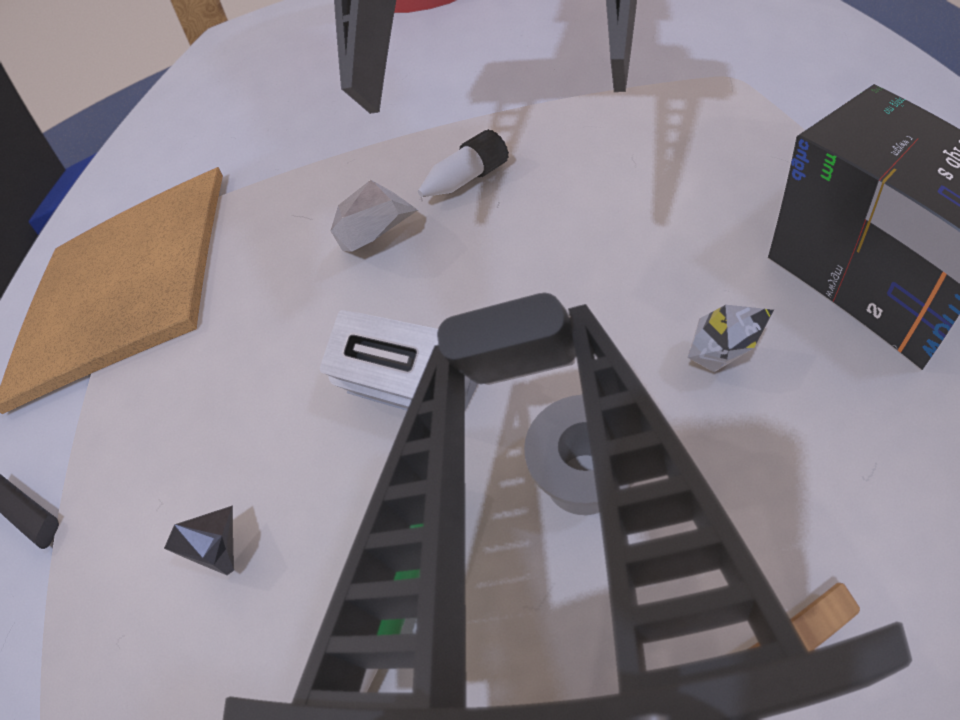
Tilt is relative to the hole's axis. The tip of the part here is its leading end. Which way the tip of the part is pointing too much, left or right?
It points too much to the left.

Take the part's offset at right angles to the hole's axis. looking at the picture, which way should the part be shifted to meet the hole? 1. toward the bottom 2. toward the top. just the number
2

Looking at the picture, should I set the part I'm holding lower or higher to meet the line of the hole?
higher

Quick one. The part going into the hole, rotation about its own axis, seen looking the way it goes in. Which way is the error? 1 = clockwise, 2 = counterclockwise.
2

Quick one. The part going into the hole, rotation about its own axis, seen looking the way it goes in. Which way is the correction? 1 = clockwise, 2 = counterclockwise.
1

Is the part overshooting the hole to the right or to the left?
right
